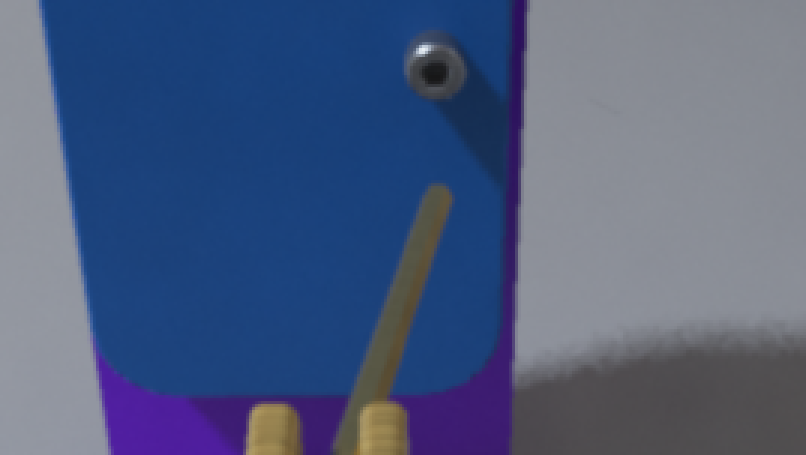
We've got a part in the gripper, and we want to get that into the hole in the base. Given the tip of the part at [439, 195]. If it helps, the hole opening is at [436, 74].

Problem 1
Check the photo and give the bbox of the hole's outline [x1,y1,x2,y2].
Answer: [421, 61, 451, 87]
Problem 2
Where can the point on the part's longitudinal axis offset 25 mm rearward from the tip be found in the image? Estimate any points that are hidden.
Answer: [404, 294]
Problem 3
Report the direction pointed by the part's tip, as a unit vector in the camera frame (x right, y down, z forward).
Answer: [0.13, -0.55, 0.82]
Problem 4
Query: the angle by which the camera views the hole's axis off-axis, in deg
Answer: 24
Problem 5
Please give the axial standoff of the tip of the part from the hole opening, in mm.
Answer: 24
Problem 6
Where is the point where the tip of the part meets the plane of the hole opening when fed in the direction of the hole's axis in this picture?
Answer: [435, 101]
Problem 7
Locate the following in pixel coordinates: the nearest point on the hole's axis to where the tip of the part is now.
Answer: [439, 167]
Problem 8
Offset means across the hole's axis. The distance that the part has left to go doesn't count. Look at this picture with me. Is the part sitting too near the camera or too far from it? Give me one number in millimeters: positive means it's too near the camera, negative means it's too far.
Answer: -3 mm
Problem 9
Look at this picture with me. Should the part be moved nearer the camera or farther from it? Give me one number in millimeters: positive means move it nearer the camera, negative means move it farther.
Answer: +3 mm
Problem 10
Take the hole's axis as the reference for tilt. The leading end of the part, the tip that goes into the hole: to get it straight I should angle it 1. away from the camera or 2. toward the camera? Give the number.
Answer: 2
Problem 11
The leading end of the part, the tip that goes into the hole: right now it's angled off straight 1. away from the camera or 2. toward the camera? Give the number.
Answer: 1
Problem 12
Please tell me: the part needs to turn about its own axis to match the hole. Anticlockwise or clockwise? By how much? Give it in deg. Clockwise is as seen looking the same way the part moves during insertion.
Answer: Unclear from this view: somewhere between 5 degrees clockwise and 23 degrees anticlockwise. A closer look or another angle would help.
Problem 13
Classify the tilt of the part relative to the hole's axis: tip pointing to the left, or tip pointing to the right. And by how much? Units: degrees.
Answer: 8 degrees right
